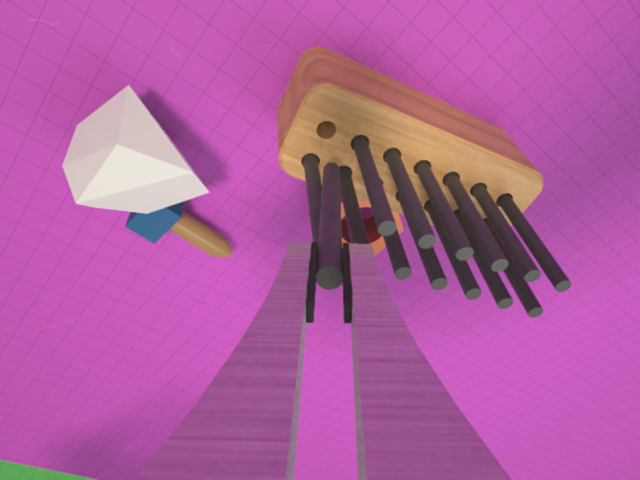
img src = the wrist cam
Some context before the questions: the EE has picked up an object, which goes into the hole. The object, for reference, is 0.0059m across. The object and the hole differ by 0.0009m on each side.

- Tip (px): (331, 170)
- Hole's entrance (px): (326, 130)
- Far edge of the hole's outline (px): (328, 138)
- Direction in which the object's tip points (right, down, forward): [0.02, -0.44, 0.90]
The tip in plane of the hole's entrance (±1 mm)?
No
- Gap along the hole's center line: 22.1 mm
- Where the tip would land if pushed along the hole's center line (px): (325, 140)
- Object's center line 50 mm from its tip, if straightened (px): (351, 266)
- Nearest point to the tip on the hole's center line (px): (332, 159)
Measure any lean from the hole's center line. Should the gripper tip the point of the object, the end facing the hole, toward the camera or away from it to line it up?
Toward the camera
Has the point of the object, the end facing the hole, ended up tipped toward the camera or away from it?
Away from it
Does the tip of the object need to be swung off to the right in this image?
No.
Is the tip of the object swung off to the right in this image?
Yes.
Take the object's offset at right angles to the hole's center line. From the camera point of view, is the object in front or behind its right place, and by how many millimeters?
Behind, 4.3 mm
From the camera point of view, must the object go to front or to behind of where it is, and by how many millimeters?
To front, 4.3 mm
